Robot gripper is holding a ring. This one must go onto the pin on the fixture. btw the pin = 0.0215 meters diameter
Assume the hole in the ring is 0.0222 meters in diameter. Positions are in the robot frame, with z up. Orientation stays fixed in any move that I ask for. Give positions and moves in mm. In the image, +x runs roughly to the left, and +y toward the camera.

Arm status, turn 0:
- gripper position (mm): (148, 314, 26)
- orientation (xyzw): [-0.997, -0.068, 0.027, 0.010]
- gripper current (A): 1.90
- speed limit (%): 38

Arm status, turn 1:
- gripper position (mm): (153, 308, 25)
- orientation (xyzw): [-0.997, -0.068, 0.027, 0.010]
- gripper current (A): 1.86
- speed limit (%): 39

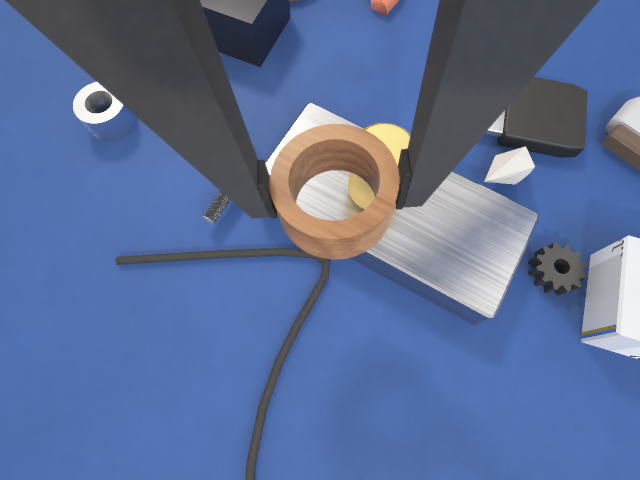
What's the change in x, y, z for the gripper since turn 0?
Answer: (5, -6, -1)
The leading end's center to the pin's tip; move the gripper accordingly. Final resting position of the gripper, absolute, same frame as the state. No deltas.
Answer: (139, 282, 14)
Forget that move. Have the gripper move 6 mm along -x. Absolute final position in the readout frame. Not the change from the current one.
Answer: (147, 308, 25)
